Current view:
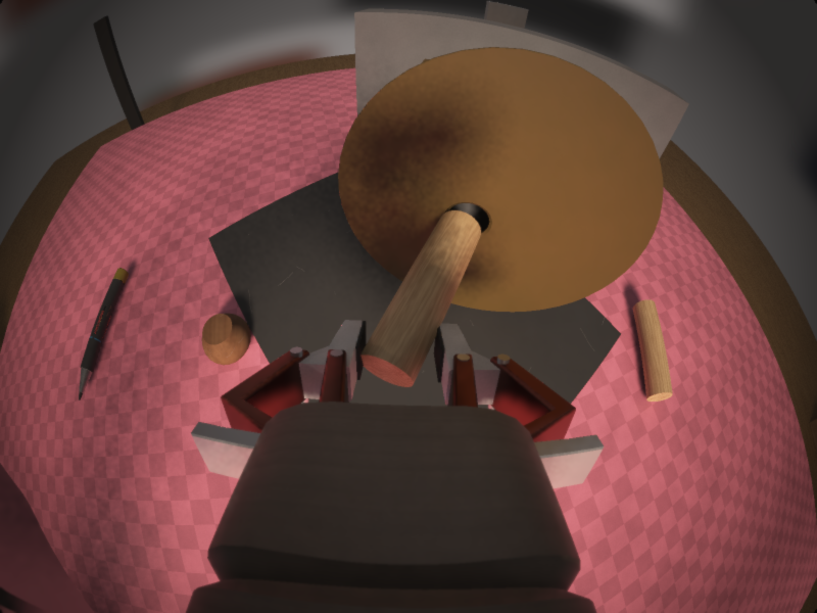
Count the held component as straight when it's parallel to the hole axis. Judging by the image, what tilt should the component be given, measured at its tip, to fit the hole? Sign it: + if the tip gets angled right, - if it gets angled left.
-13°
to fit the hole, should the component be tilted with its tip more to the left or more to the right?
left
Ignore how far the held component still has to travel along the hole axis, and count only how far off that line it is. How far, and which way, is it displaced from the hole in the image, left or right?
3.8 mm left
